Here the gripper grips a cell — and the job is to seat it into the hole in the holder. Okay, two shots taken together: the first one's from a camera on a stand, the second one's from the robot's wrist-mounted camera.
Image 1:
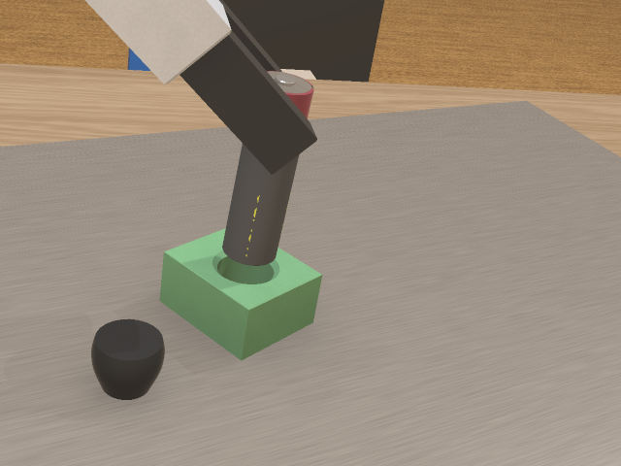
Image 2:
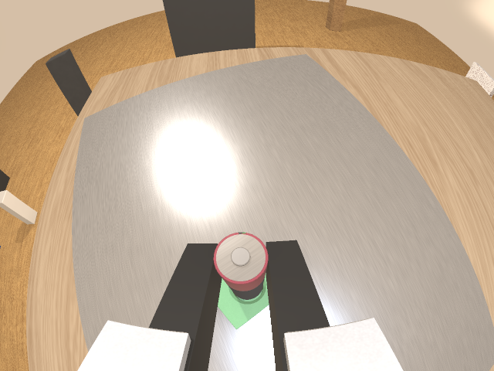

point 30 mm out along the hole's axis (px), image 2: (245, 281)
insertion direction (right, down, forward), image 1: [-0.16, 0.85, 0.50]
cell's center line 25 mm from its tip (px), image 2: (245, 278)
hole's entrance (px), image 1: (246, 265)

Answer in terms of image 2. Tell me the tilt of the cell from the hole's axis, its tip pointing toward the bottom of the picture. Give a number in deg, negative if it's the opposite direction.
3.4
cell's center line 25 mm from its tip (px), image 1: (261, 194)
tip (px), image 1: (249, 251)
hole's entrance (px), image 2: (247, 285)

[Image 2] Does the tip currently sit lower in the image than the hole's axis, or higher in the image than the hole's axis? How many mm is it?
0 mm

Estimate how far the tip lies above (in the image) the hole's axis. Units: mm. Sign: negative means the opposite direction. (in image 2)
0
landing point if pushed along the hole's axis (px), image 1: (247, 265)
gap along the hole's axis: 6 mm
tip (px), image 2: (247, 284)
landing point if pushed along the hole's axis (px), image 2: (247, 285)
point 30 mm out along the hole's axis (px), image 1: (255, 197)

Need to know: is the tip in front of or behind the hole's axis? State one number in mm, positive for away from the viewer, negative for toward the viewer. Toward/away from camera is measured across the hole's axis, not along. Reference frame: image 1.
0

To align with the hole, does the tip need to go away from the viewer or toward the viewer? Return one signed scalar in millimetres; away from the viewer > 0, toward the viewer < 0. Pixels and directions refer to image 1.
0
